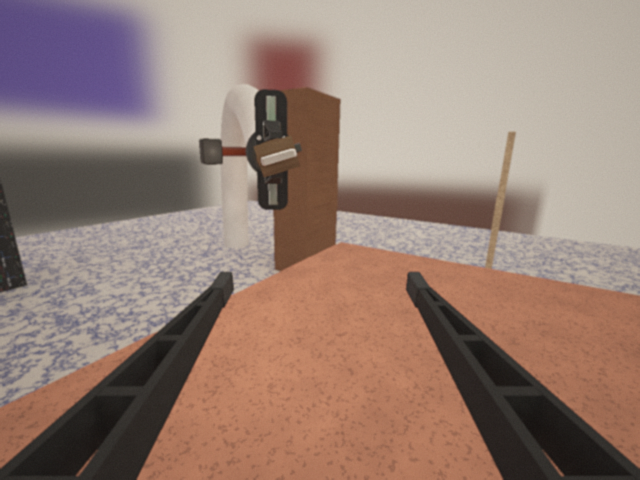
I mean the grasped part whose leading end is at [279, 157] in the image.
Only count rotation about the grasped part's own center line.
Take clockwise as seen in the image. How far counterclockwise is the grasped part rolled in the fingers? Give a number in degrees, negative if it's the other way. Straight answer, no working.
17
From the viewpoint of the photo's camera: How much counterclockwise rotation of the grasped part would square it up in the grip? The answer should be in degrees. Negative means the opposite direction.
-17
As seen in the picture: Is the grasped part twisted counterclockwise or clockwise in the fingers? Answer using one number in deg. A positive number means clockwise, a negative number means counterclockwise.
-17
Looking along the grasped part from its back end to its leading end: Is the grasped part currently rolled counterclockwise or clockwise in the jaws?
Clockwise
